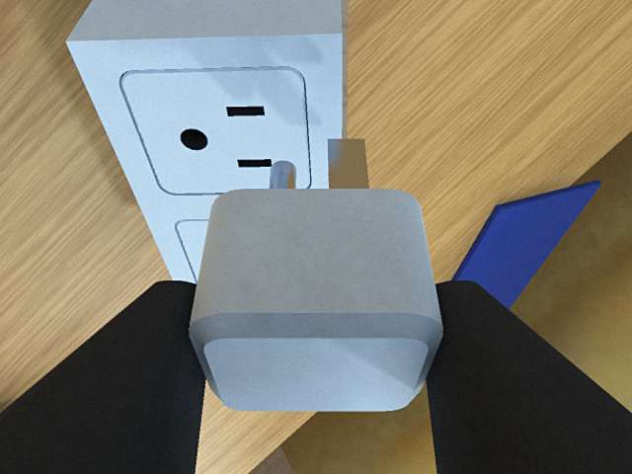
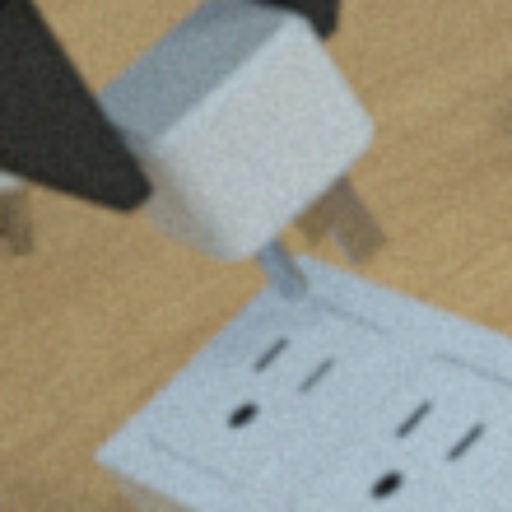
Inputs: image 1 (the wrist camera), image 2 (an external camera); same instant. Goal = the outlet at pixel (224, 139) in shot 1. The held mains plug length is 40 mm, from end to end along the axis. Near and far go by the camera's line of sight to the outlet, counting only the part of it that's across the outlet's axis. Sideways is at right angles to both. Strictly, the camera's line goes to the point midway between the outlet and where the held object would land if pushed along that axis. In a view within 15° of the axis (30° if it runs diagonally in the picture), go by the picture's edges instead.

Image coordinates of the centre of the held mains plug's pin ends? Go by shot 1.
[316, 168]
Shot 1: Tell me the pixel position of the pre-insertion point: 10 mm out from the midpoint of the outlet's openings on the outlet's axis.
[216, 174]
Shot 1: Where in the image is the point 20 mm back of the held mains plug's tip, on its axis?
[316, 255]
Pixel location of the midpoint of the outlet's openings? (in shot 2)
[270, 388]
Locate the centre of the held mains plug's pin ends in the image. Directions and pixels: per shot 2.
[325, 266]
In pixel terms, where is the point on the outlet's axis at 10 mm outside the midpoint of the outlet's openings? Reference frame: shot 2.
[235, 342]
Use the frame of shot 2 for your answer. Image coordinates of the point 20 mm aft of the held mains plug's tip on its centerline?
[258, 168]
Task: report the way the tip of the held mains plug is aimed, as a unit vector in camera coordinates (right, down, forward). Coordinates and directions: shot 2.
[0.42, 0.69, 0.60]
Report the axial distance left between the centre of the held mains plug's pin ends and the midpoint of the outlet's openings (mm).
8.6 mm
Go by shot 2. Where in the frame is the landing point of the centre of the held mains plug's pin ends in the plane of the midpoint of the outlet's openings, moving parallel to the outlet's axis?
[353, 306]
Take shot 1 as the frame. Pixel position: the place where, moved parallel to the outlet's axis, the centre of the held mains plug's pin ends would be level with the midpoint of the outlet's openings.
[316, 138]
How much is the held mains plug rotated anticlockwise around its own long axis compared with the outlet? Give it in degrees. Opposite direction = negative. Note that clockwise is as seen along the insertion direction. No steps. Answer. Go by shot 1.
-2
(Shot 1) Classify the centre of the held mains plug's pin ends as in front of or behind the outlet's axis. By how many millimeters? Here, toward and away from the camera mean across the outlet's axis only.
In front, 3.3 mm
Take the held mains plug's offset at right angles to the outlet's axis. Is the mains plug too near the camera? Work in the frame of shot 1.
Yes
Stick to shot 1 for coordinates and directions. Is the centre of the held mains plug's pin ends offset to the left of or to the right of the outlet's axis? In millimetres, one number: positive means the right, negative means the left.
17.6
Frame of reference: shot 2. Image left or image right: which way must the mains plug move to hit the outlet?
Image left
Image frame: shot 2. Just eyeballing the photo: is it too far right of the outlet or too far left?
It's too far right.
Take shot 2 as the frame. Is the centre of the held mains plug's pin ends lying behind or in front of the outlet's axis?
Behind
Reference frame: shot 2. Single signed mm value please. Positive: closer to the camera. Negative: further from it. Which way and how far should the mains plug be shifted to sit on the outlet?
5.1
